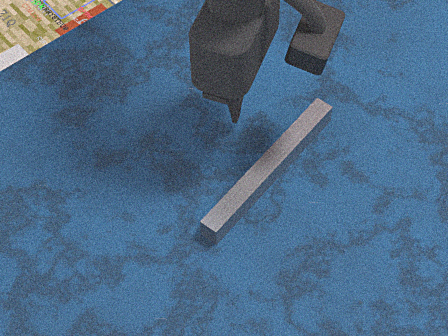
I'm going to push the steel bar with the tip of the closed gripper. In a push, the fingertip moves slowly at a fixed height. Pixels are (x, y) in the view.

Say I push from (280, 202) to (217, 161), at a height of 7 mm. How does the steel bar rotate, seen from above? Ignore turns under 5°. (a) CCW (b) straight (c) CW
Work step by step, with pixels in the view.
In the view, it goes mostly left.
The center of mass is at (268, 168).
The push's line passes below the center of mass.
Pushing left, below the center of mass, turns it clockwise.
Answer: c
